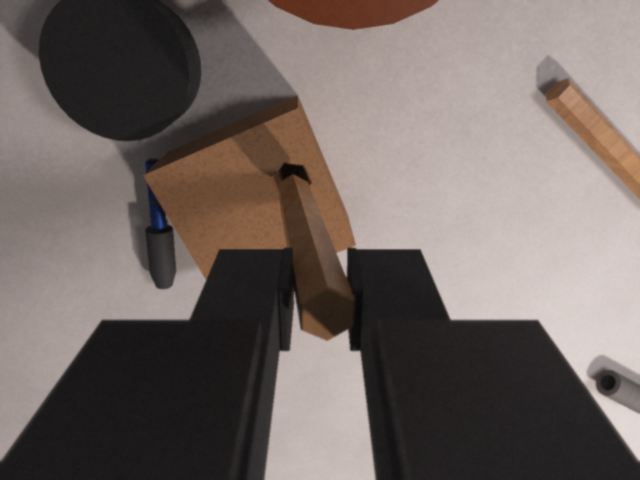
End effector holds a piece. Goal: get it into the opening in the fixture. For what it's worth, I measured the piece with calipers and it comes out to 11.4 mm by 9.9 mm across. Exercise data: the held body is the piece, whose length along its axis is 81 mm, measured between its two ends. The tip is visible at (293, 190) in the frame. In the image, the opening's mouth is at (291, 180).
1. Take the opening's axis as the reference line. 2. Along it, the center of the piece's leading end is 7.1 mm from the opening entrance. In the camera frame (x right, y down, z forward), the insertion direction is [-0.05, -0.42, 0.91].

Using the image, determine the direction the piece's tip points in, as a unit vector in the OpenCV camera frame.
[-0.13, -0.37, 0.92]
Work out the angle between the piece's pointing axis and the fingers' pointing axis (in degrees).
8°
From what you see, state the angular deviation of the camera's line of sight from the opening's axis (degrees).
17°
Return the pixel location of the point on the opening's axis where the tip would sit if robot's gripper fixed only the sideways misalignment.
(291, 186)
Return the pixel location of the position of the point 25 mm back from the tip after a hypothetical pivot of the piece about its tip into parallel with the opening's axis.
(292, 218)
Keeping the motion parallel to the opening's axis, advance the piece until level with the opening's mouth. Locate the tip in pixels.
(293, 184)
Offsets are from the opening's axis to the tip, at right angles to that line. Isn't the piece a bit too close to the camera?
No
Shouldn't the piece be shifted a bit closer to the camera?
Yes
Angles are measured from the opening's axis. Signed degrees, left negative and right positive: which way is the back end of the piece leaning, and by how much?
+5°
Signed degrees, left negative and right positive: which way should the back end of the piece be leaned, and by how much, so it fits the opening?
-5°
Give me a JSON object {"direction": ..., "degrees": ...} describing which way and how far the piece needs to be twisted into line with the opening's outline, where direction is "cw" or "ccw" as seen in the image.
{"direction": "ccw", "degrees": 22}
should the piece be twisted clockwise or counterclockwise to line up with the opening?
counterclockwise
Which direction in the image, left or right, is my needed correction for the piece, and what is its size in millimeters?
Left, 1 mm
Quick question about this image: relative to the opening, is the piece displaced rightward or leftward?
It's displaced rightward.
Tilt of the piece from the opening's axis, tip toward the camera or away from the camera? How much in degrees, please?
Away, 3°
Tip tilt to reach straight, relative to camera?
3° toward the camera.
